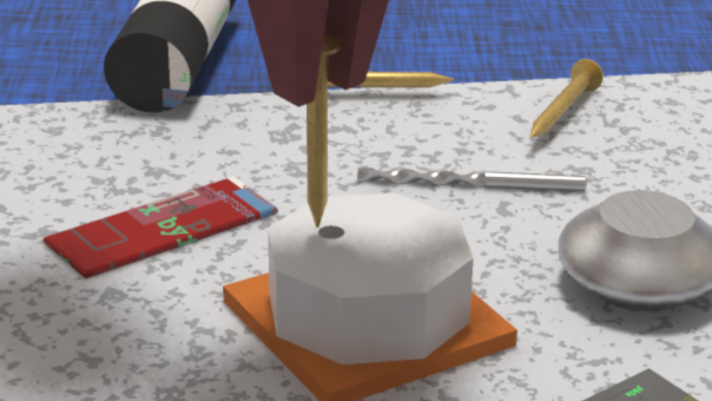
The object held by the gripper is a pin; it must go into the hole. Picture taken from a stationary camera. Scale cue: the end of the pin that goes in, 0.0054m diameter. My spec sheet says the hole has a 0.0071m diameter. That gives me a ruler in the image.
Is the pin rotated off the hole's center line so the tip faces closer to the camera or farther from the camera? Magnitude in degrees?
0.0°

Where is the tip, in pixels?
(317, 226)

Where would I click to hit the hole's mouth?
(331, 232)

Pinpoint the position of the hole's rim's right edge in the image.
(344, 232)

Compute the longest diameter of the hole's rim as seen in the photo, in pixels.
26 px

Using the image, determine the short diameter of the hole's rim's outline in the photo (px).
13 px

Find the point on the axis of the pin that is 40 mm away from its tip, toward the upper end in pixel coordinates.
(317, 91)

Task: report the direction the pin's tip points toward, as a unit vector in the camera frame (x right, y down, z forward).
[-0.07, 0.84, 0.53]

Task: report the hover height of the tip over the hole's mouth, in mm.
2 mm

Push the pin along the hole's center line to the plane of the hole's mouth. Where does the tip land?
(317, 233)
